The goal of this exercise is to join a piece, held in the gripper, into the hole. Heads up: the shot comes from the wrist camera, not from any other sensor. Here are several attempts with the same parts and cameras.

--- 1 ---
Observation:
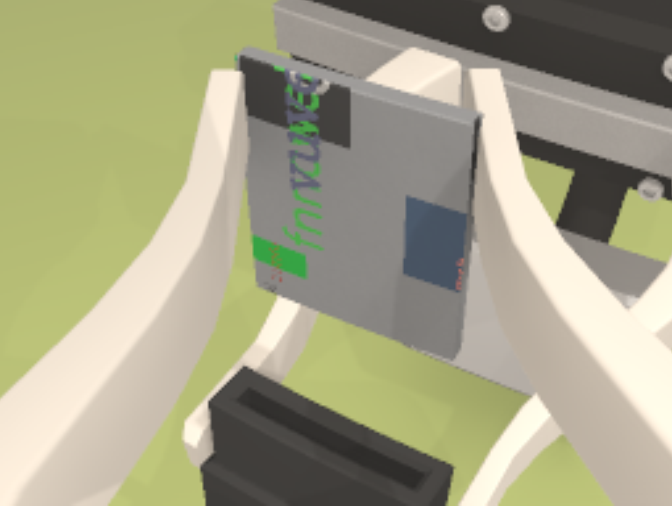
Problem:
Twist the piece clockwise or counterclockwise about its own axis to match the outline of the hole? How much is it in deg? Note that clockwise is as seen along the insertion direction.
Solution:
Clockwise, 3 degrees

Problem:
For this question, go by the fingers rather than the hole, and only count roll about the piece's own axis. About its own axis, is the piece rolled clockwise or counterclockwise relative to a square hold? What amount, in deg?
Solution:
Clockwise, 28 degrees

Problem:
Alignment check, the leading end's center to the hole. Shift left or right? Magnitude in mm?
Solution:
Left, 2.7 mm

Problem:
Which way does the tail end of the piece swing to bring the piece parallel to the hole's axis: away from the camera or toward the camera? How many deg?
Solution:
Away, 2 degrees

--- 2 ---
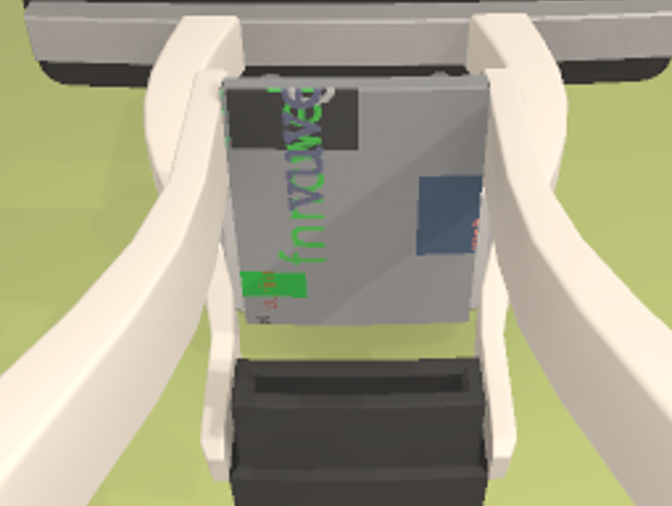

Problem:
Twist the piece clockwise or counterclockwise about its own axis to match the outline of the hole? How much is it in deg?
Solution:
0 degrees

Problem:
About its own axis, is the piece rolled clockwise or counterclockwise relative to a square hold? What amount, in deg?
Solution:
0 degrees

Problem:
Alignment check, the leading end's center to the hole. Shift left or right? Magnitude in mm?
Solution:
0.0 mm

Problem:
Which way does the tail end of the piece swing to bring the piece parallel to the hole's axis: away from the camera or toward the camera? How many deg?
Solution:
0 degrees

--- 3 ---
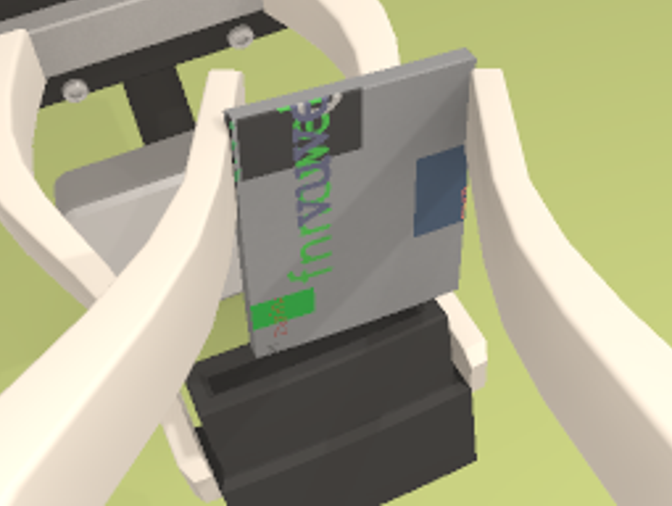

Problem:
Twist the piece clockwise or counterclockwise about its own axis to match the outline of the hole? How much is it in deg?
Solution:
Clockwise, 1 degree

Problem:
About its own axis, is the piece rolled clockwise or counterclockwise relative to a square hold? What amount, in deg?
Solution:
Counterclockwise, 24 degrees

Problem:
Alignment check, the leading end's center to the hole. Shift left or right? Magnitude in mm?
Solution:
Left, 5.3 mm

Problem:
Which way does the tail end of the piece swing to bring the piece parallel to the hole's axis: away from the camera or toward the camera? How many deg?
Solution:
Toward, 2 degrees

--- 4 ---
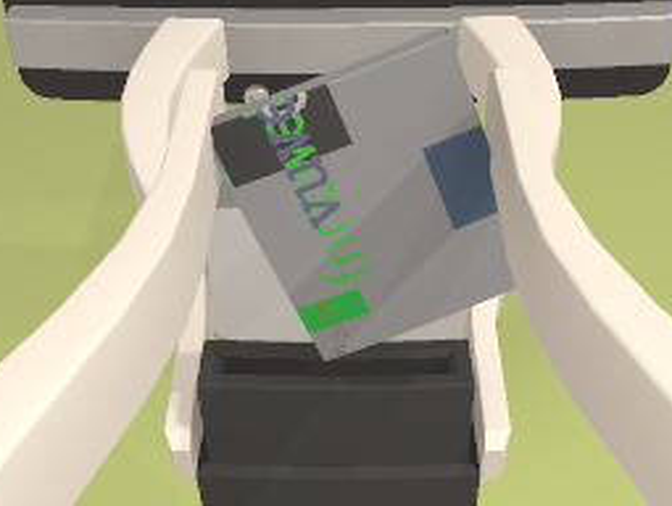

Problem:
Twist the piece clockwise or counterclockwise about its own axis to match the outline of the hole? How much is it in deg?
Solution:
Clockwise, 9 degrees

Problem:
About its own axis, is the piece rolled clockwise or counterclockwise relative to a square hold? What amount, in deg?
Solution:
Counterclockwise, 9 degrees

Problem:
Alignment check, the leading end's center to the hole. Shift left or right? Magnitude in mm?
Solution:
Left, 9.9 mm

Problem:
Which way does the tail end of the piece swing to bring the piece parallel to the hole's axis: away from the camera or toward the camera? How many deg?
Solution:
Away, 2 degrees

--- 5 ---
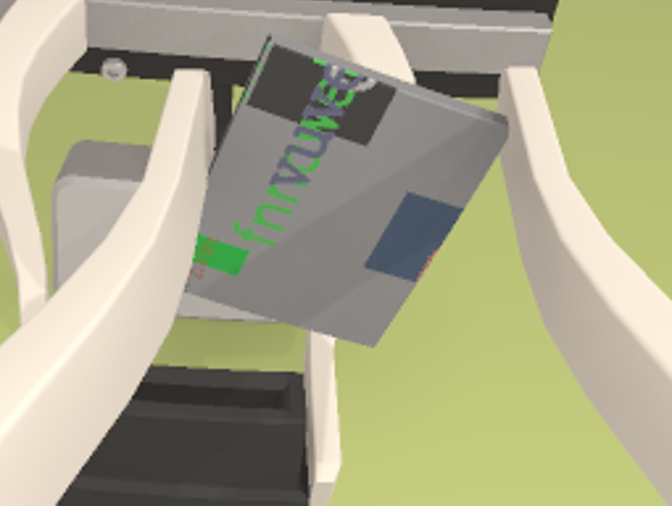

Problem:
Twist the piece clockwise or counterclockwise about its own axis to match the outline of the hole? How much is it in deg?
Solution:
Counterclockwise, 5 degrees

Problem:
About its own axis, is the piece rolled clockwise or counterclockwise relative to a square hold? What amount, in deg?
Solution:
Counterclockwise, 1 degree

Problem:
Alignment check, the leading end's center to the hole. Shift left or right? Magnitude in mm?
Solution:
Left, 10.2 mm

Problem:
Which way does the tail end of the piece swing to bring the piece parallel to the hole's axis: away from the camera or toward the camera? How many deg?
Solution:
Toward, 1 degree

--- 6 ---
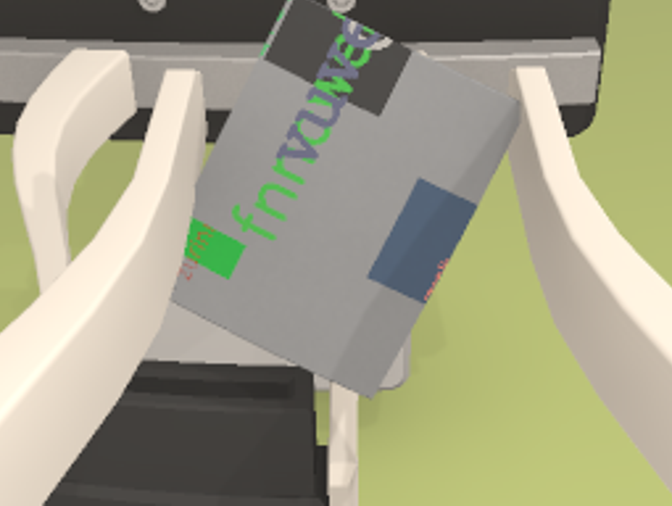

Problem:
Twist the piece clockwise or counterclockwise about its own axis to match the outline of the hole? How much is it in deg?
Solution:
Counterclockwise, 8 degrees

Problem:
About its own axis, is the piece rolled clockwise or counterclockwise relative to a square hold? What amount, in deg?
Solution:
Clockwise, 3 degrees

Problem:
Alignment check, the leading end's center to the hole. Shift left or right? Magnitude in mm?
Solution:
Left, 9.2 mm

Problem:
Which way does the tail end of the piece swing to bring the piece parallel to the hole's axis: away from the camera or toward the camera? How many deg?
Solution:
Toward, 14 degrees

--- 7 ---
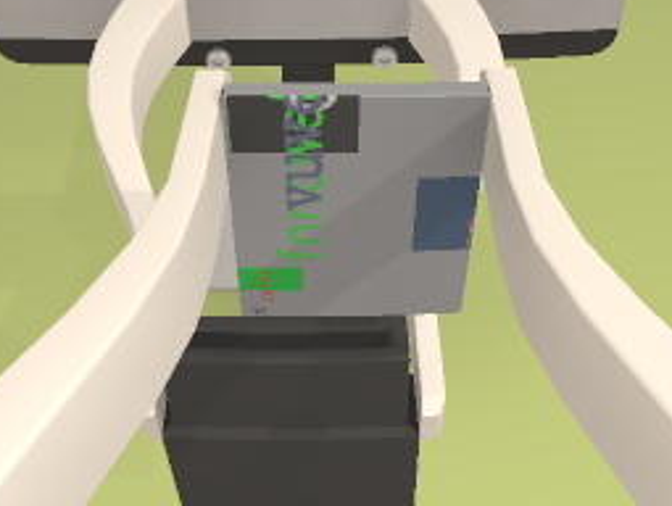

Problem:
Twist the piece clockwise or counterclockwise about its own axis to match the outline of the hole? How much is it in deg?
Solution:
0 degrees

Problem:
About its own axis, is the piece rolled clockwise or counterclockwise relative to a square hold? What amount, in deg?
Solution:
Counterclockwise, 2 degrees

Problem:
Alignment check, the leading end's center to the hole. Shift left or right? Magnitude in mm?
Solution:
Left, 7.9 mm

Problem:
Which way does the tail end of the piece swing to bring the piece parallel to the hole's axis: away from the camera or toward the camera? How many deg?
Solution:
Away, 4 degrees

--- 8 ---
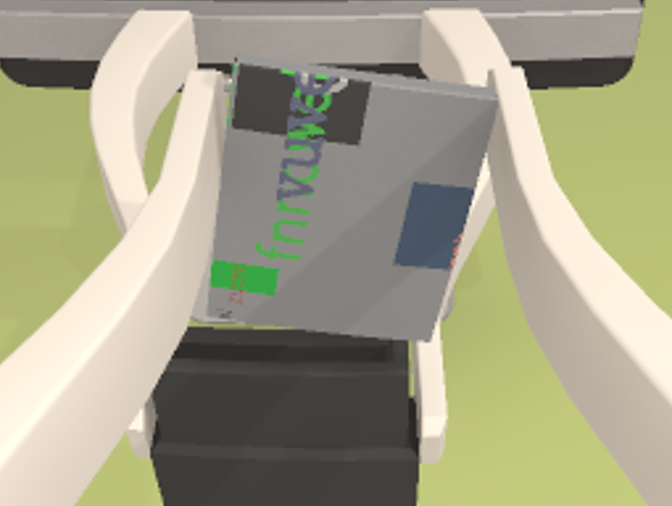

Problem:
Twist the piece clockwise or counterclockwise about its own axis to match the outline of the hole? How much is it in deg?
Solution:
0 degrees

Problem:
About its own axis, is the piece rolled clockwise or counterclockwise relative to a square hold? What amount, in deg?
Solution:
0 degrees

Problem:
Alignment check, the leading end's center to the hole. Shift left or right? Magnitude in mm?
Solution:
Left, 4.6 mm
